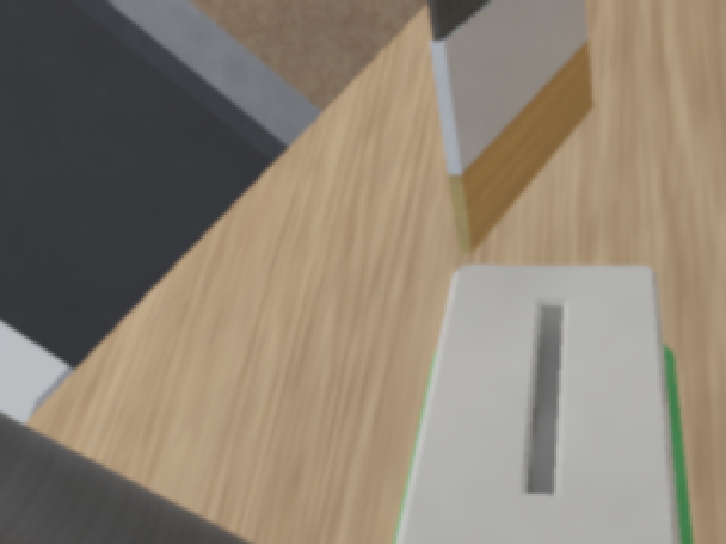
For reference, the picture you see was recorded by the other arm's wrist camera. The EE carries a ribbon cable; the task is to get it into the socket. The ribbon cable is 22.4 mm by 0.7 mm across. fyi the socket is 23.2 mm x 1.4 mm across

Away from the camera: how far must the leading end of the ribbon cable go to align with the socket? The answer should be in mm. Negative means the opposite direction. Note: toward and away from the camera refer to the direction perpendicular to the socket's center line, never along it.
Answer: -3.8
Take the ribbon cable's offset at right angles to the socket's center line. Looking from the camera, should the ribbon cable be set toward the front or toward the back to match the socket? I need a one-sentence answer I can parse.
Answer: It should be set toward the front.
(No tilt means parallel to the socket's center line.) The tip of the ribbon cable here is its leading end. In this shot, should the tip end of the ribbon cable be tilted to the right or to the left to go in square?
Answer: It should be tilted to the left.
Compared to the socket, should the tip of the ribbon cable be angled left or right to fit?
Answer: Left.
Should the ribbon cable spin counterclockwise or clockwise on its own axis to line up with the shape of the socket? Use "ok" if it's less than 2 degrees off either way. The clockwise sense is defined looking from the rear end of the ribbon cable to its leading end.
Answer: counterclockwise
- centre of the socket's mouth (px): (547, 384)
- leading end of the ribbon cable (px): (533, 172)
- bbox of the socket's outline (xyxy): [526, 300, 563, 491]
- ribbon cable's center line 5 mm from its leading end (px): (523, 79)
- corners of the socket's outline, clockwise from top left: (541, 300), (563, 300), (554, 491), (526, 490)
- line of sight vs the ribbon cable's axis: 71 degrees
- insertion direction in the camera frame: [0.03, 0.82, 0.57]
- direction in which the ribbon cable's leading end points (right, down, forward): [0.13, 0.82, 0.56]
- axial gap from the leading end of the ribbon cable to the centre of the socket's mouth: 10.9 mm
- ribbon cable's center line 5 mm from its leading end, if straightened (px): (533, 79)
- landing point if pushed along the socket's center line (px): (533, 354)
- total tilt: 6 degrees
